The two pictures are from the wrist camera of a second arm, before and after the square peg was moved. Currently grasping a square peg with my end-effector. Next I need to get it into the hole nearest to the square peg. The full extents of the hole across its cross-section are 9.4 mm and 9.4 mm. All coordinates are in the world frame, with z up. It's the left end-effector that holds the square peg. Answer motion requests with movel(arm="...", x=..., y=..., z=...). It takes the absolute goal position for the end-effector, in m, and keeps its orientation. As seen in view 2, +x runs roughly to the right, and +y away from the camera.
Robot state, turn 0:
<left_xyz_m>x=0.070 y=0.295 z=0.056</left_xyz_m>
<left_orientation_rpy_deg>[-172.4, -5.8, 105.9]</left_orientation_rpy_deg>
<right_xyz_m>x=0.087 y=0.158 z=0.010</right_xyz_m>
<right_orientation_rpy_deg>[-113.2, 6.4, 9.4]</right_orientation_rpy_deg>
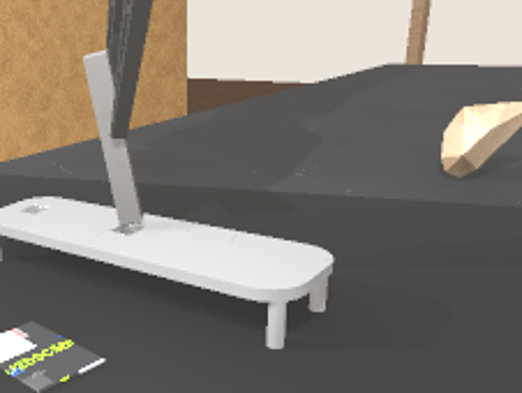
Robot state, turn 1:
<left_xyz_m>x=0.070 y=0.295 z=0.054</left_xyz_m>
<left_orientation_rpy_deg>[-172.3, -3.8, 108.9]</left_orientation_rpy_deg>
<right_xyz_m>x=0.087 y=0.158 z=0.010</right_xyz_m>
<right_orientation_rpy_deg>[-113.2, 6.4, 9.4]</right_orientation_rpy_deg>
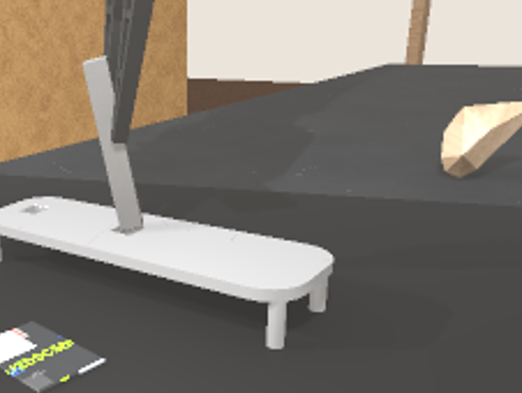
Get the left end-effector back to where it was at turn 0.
movel(arm="left", x=0.070, y=0.295, z=0.056)

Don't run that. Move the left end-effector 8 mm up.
movel(arm="left", x=0.070, y=0.295, z=0.062)
